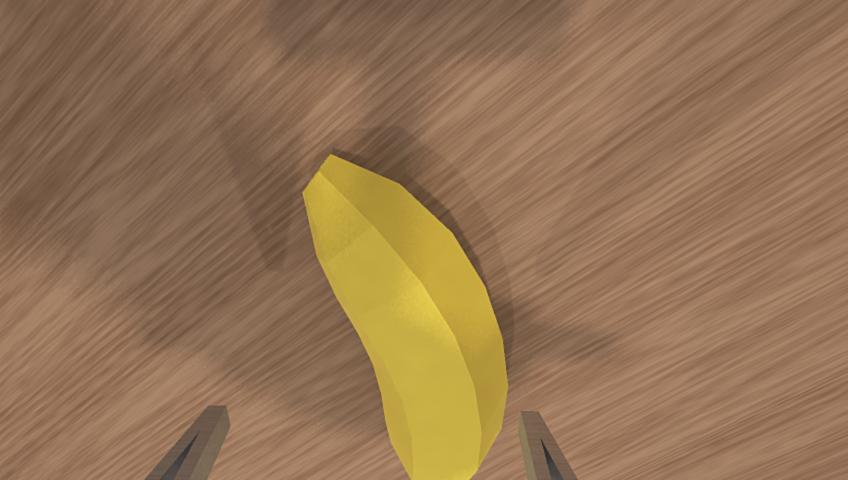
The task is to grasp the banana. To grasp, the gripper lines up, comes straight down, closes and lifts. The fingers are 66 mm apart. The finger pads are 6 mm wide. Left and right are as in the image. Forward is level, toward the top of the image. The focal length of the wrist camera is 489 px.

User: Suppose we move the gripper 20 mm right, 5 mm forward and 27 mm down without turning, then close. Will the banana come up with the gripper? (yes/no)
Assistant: yes

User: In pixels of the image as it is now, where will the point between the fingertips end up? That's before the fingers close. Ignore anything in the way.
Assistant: [457, 327]

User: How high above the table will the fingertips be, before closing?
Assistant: 9 mm

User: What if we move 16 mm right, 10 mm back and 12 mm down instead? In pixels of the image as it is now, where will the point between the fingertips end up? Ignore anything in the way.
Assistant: [443, 409]

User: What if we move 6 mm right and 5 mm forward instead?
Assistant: [398, 402]
